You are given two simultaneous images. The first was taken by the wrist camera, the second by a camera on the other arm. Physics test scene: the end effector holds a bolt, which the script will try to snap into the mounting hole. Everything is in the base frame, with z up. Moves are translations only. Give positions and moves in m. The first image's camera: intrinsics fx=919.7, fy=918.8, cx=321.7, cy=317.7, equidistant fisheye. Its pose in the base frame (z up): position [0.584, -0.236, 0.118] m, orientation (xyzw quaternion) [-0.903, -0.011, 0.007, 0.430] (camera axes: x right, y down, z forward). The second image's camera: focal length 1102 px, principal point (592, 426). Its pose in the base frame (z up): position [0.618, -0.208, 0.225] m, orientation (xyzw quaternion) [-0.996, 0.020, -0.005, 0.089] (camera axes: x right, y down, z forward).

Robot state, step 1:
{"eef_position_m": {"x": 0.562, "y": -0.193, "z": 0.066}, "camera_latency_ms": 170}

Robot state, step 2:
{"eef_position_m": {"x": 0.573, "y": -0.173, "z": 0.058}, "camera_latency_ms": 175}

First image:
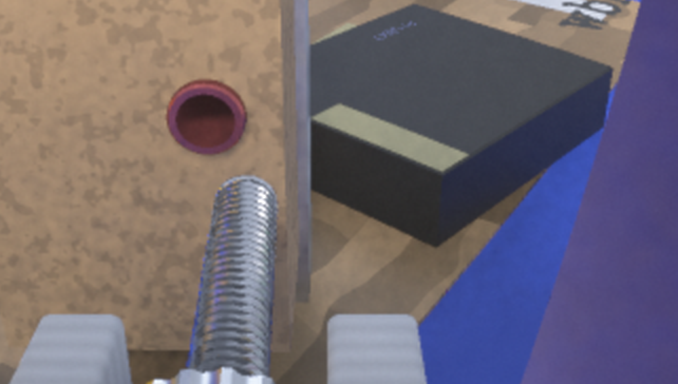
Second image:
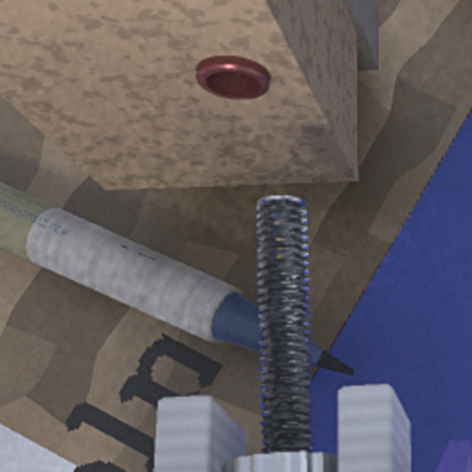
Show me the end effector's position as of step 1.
{"x": 0.562, "y": -0.193, "z": 0.066}
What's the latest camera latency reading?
175 ms
